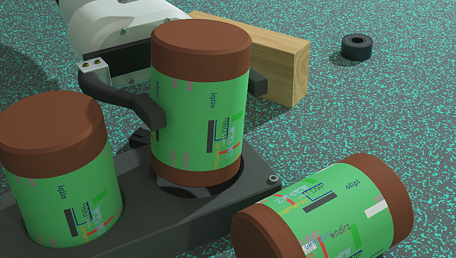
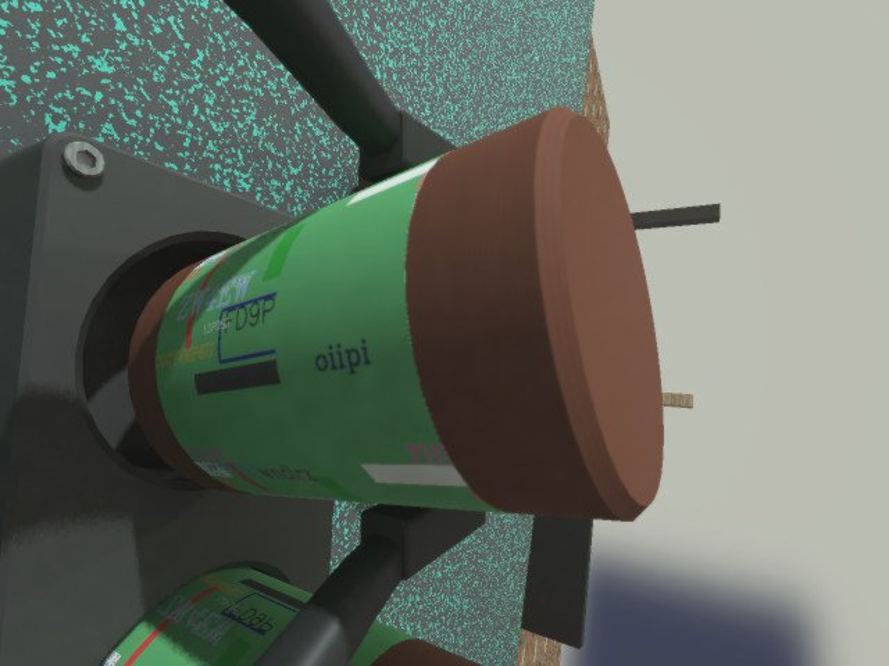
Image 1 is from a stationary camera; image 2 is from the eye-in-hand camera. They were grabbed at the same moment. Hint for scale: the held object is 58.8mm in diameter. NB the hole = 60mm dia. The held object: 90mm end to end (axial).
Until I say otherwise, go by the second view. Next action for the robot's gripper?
Tilt the held object's tail end 9° down in the image and 5° away from the camera, pivoting on its leading end. Move the held object 2 mm up in the image and 4 mm toward the camera. Then push it straight in.
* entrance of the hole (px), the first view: (196, 165)
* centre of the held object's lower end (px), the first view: (195, 163)
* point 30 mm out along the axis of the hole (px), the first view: (193, 129)
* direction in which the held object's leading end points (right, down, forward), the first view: [-0.08, 0.87, 0.48]
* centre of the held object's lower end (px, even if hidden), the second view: (255, 370)
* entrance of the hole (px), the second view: (227, 359)
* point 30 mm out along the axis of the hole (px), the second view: (313, 365)
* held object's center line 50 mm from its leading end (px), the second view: (410, 343)
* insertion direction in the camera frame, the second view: [-0.87, -0.02, 0.49]
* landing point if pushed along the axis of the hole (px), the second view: (241, 369)
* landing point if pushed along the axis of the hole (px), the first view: (196, 169)
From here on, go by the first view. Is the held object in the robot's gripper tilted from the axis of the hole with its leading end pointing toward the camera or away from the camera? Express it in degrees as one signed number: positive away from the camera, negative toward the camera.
-7
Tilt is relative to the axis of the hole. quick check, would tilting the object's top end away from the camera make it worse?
yes
